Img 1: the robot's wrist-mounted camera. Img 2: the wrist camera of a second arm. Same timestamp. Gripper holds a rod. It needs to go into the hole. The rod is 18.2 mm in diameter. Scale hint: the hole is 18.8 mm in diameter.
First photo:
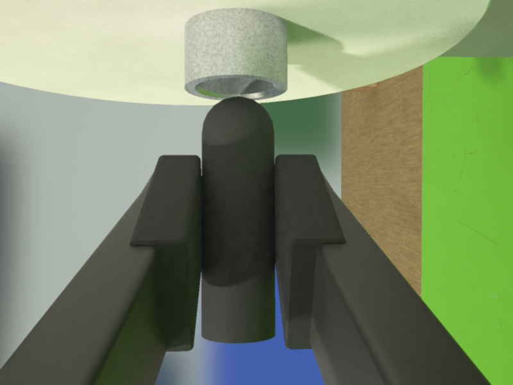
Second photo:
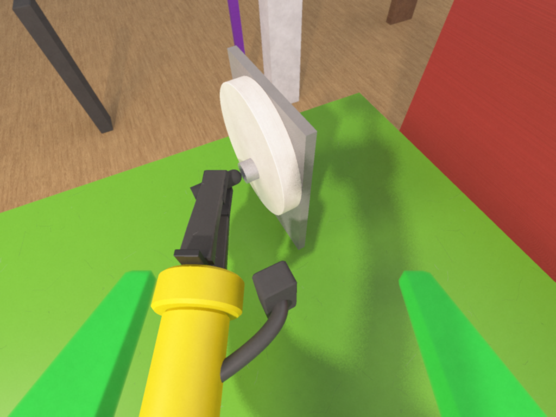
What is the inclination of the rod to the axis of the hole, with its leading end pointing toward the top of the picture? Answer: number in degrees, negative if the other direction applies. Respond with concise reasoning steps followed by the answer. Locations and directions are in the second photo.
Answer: Leading end at [240, 174]
50 mm back along its center line: [200, 191]
If it were straight, that would be at [200, 191]
The difference has a component of 0.0 px toward the top of the picture
At about 0.9 px/mm, that's 0.0 / 0.9 = 0.0 mm
Its tail end leans asin(0.0 / 50) = 0° that way
=> 0
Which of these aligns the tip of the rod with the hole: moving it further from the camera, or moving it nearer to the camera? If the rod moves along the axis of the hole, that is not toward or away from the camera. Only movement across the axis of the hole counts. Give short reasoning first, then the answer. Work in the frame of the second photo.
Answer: The second photo: leading end at [240, 174], hole at [242, 173]
The first photo: leading end at [238, 98], hole at [236, 89]
Let g be the gap along the axis, d the offset away from the second photo's camera, and s the offset downward in the second photo
s ≈ -0.2 mm
In the second photo it looks 2.2 mm out along the axis: 0.98 g + 0.18 d = 2.2
In the first photo it looks 0.5 mm across the axis (right is positive): 0.77 d + 0.64 s = 0.5
Solving: g = 2.1 mm, d = 0.8 mm
=> Nearer
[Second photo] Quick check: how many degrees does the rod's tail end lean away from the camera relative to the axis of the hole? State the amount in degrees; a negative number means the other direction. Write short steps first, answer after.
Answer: If it were straight, the rod would be seen about 80° from end-on
It's seen about 80° from end-on
Its tail end leans 80 - 80 = 0°
=> 0
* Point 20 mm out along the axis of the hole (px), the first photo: [236, 168]
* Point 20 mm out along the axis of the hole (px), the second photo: [227, 180]
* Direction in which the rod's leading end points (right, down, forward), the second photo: [0.87, -0.43, 0.24]
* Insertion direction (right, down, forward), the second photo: [0.87, -0.43, 0.24]
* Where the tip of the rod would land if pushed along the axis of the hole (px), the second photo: [242, 173]
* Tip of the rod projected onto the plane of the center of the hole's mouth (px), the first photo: [238, 89]
